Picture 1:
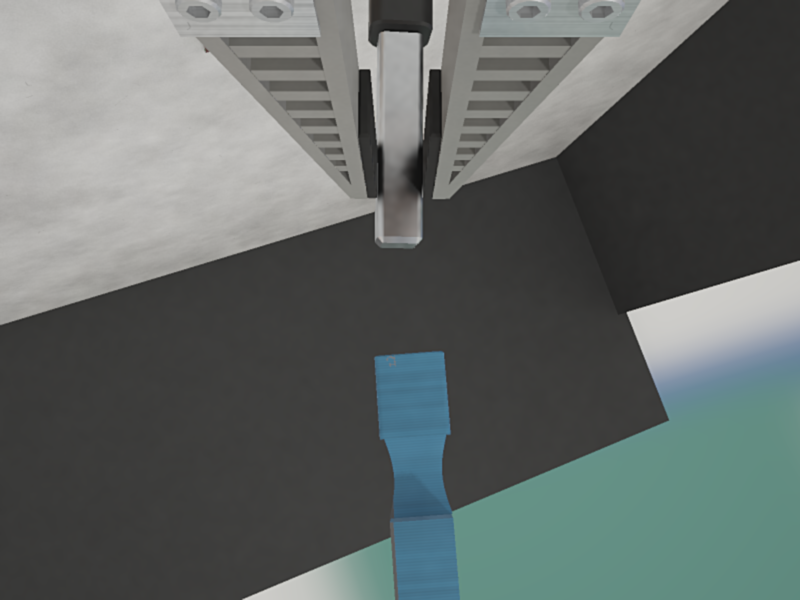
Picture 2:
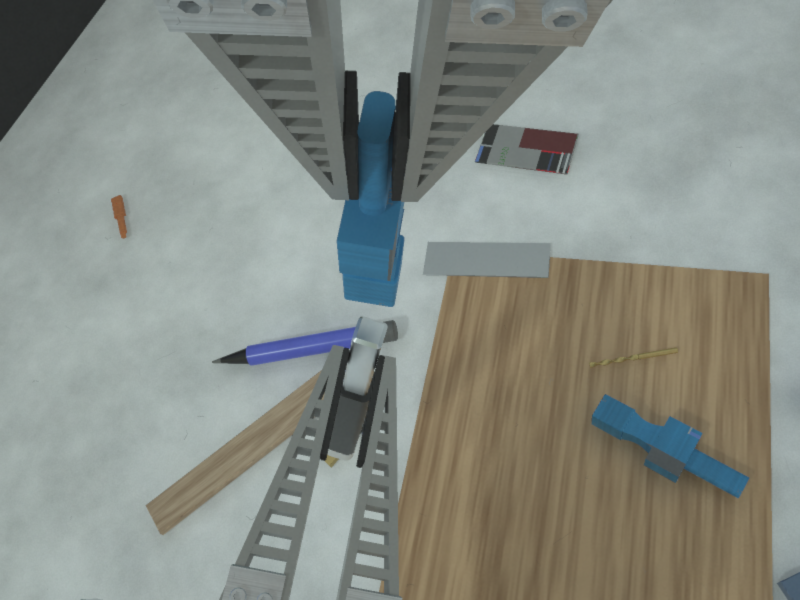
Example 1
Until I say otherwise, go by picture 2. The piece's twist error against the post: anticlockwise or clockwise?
The twist error is anticlockwise.

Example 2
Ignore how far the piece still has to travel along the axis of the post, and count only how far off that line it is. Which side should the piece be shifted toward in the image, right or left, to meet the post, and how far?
Right, 3.0 mm

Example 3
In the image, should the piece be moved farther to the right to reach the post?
Yes

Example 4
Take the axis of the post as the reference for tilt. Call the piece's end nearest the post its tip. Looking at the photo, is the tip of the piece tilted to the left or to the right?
To the right.

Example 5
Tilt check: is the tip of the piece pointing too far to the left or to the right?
right

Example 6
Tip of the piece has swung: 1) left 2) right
2

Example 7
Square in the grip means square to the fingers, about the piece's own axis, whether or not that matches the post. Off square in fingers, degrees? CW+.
+8.8°

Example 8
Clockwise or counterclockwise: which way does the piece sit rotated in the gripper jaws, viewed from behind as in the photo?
Clockwise

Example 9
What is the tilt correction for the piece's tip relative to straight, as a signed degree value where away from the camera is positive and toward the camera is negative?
-6.9°

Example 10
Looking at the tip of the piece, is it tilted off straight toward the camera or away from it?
Away

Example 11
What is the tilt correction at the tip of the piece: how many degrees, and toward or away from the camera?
6.9° toward the camera

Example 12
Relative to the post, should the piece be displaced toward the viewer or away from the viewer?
Toward the viewer

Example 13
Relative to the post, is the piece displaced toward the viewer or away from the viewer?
Away from the viewer
